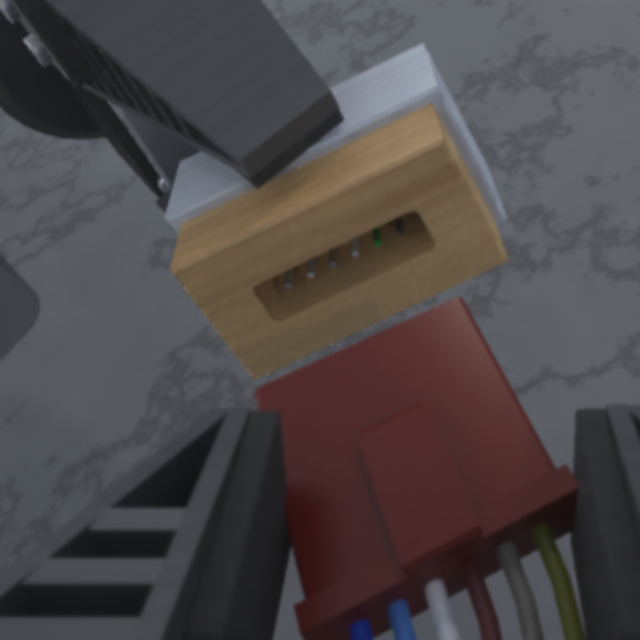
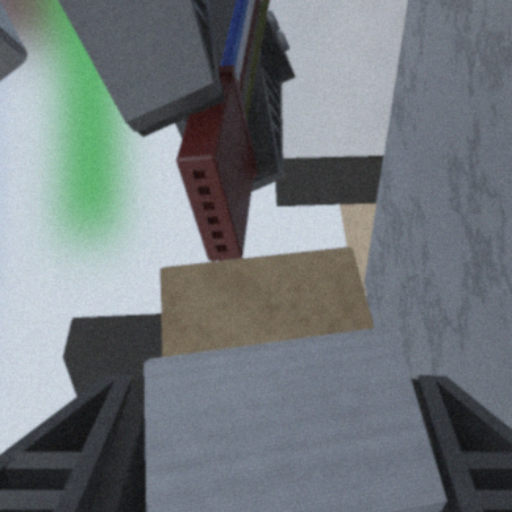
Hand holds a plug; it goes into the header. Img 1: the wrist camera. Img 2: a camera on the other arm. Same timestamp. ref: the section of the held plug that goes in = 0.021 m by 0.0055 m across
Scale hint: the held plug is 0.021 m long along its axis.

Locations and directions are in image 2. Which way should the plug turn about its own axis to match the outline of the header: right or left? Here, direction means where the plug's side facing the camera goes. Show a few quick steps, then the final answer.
Across its leading end, its midline runs from [192, 214] to [229, 212]
Matched to the header, that would run from [191, 211] to [230, 215]
So it's rolled about 13° left
Answer: Right

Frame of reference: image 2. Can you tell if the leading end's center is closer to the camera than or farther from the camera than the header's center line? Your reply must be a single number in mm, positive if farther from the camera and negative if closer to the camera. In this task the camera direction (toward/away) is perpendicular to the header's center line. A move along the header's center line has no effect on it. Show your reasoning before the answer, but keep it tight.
Image 2: leading end at [211, 213], header at [250, 329]
Image 1: leading end at [365, 356], header at [344, 267]
Let g be the gap along the axis, d the offset away from image 2's camera, and s the offset to the right in image 2
s ≈ -3.3 mm
In image 2 it looks 16.3 mm out along the axis: 0.92 g - 0.4 d - 0.01 s = 16.3
In image 1 it looks 1.4 mm across the axis (right is positive): 0.94 d + 0.33 s = 1.4
Solving: g = 18.8 mm, d = 2.6 mm
Answer: 2.6

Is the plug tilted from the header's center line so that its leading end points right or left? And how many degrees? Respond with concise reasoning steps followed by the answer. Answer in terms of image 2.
Leading end at [211, 213]
20 mm back along its center line: [228, 125]
If it were straight, that would be at [200, 110]
The difference has a component of 26.3 px right
At about 6.08 px/mm, that's 26.3 / 6.08 = 4.3 mm
Its rear end leans asin(4.3 / 20) = 12° that way, so its leading end points left
Answer: Left, 12°

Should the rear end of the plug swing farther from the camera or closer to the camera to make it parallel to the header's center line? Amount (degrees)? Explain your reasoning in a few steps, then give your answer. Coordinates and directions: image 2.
Leading end at [211, 213]
20 mm back along its center line: [228, 125]
If it were straight, that would be at [200, 110]
The difference has a component of 14.5 px farther from the camera
At about 4.02 px/mm, that's 14.5 / 4.02 = 3.6 mm
Its rear end leans asin(3.6 / 20) = 10° that way, so its leading end points closer to the camera
Answer: Closer, 10°

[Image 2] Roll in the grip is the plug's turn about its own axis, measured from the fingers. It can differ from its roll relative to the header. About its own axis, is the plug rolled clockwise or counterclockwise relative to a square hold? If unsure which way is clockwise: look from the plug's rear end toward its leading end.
Counterclockwise

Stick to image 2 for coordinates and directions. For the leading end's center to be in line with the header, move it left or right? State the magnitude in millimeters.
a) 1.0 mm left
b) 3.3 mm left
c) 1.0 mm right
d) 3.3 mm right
d

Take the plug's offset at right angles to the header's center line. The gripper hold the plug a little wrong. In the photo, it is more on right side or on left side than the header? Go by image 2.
Left side
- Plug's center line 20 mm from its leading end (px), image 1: [446, 562]
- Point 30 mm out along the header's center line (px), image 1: [359, 490]
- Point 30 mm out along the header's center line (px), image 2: [224, 139]
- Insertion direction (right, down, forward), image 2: [0.18, 0.71, -0.68]
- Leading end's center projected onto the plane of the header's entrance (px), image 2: [224, 343]
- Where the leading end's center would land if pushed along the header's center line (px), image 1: [355, 238]

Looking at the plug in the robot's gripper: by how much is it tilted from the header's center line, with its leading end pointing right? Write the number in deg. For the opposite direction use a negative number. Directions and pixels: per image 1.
-14

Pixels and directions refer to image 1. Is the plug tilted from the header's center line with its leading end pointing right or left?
Left

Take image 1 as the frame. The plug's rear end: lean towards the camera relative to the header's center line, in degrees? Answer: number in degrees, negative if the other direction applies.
-9
